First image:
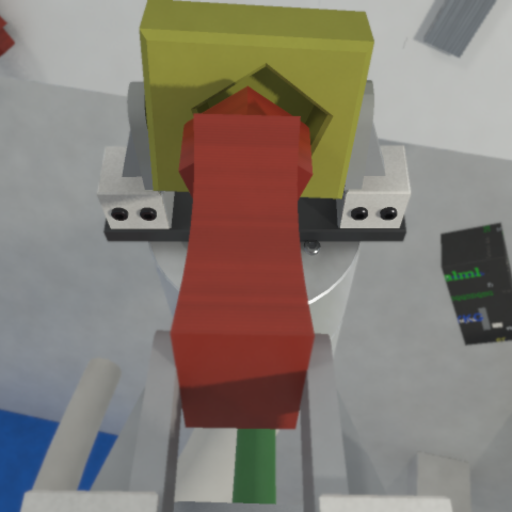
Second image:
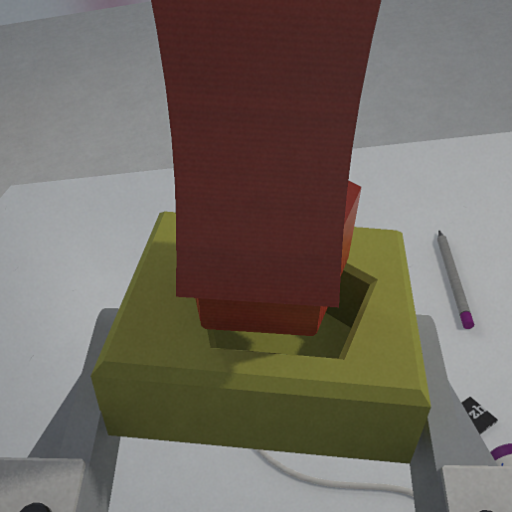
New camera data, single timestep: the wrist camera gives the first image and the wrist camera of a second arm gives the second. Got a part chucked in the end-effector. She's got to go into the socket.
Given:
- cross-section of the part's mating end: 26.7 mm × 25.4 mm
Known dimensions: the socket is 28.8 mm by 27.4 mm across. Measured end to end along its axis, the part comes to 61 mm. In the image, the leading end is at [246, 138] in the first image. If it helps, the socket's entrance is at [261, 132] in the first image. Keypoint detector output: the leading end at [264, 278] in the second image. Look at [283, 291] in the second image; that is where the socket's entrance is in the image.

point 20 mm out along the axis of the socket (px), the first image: [261, 188]
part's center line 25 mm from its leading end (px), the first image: [244, 221]
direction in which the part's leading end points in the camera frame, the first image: [0.00, -0.80, 0.60]
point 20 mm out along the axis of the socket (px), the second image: [291, 185]
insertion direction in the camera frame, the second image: [-0.04, 0.76, 0.64]
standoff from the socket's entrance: 2.5 mm
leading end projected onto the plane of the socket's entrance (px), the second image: [263, 289]
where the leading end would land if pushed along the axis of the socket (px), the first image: [246, 132]
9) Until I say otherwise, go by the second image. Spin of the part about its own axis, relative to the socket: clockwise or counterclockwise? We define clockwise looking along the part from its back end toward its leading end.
counterclockwise
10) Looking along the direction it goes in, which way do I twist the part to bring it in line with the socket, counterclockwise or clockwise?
Twist it 2° clockwise.
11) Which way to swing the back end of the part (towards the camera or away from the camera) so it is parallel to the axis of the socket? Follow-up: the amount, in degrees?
6 deg away
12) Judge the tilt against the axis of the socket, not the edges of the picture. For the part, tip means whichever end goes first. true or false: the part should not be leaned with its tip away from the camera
true
